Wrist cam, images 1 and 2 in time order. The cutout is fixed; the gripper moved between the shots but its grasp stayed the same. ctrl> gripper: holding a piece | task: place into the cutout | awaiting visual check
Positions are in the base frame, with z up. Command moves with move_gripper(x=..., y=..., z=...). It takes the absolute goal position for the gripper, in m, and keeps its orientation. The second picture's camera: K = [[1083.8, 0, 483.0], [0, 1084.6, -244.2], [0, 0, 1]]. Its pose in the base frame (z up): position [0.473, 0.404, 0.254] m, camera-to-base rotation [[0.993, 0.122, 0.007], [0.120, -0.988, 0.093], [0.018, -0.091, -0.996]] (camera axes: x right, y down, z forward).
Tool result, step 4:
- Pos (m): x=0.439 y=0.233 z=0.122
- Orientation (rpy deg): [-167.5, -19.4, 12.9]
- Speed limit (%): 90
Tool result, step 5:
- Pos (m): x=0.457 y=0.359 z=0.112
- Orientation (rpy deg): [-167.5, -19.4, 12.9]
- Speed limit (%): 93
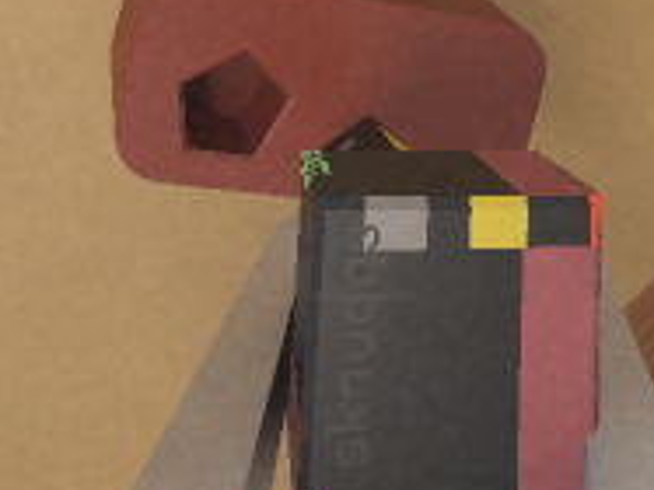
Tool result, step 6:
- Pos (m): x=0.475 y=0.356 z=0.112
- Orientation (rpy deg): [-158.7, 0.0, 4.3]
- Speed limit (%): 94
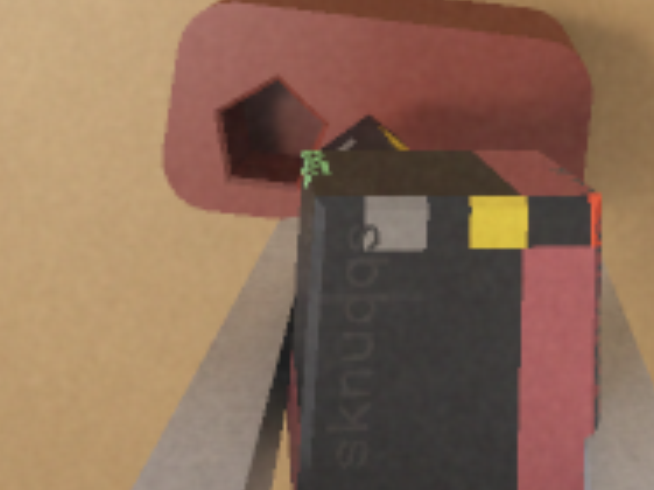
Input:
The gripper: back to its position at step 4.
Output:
move_gripper(x=0.439, y=0.233, z=0.122)
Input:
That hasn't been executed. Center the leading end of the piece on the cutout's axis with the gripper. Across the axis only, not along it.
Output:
move_gripper(x=0.455, y=0.355, z=0.112)
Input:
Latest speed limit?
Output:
94%
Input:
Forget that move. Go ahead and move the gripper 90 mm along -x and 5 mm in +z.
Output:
move_gripper(x=0.385, y=0.356, z=0.117)
